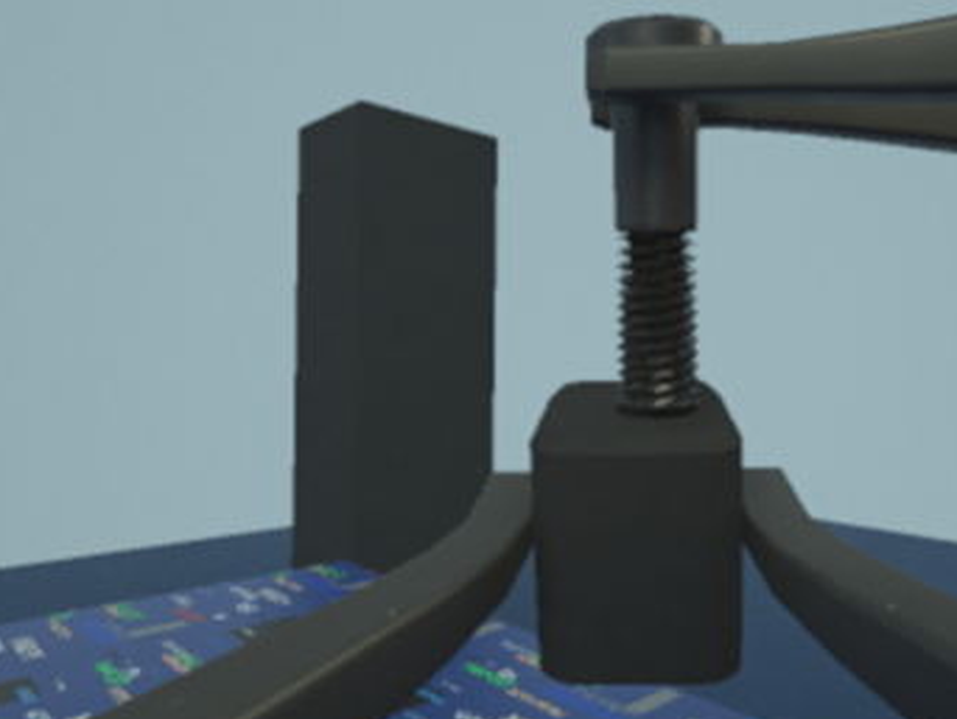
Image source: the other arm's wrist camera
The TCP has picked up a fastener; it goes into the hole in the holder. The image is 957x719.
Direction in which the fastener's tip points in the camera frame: [0.02, 0.98, 0.17]
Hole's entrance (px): (656, 408)
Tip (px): (658, 401)
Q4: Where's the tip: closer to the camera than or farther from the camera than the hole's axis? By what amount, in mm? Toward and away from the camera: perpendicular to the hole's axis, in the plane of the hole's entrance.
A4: 2.1 mm closer
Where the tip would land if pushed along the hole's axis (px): (658, 412)
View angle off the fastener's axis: 77°
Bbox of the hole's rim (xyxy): [615, 399, 697, 418]
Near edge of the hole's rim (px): (656, 418)
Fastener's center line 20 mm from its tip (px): (656, 234)
